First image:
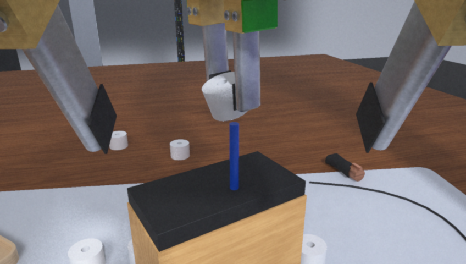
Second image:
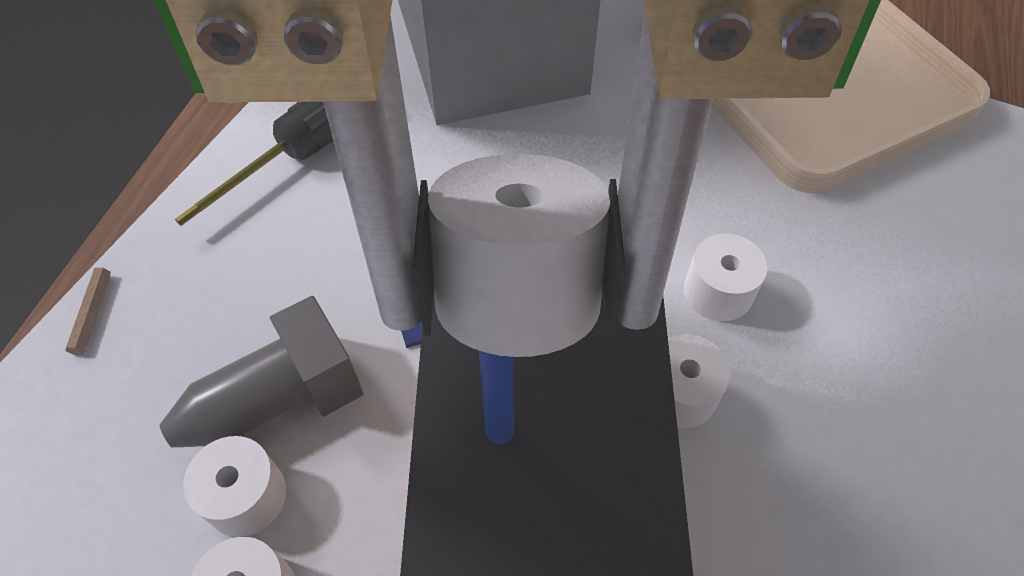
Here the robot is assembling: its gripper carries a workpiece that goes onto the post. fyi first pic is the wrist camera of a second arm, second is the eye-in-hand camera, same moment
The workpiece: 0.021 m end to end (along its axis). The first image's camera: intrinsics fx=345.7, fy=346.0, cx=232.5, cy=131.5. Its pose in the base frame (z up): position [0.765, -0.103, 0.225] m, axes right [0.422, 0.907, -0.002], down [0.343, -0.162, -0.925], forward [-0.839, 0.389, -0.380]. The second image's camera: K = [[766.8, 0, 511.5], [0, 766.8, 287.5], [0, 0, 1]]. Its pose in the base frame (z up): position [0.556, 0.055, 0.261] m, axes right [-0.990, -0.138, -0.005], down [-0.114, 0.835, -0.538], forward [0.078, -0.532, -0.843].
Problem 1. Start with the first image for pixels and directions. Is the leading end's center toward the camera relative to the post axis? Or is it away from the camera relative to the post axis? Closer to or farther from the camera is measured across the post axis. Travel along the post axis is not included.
away
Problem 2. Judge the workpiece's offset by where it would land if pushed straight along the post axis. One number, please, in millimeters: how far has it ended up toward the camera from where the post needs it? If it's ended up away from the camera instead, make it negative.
-3.9 mm
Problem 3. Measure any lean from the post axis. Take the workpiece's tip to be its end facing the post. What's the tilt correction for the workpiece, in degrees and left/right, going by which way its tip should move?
18° left
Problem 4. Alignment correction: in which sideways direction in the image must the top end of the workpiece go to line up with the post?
Right
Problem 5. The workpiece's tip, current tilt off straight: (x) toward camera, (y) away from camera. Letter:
y
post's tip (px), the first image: (234, 123)
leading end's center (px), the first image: (231, 109)
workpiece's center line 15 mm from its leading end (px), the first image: (224, 90)
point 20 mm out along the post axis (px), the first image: (234, 94)
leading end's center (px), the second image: (517, 303)
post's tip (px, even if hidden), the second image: (494, 324)
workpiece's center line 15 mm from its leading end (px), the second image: (518, 227)
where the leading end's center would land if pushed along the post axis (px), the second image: (517, 329)
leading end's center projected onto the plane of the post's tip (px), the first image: (231, 121)
